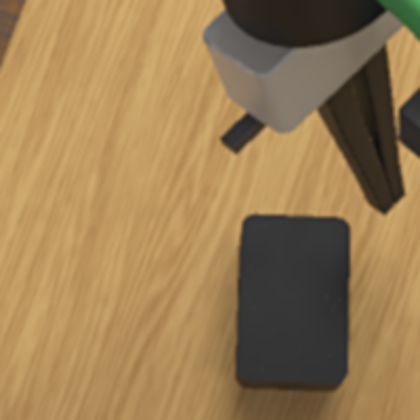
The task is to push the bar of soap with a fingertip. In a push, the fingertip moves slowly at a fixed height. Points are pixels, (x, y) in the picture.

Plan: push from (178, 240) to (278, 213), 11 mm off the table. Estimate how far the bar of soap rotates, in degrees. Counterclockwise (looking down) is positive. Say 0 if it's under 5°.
-21

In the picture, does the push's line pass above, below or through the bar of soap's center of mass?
Above it

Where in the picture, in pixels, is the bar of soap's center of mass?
(292, 303)

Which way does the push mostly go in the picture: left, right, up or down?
right
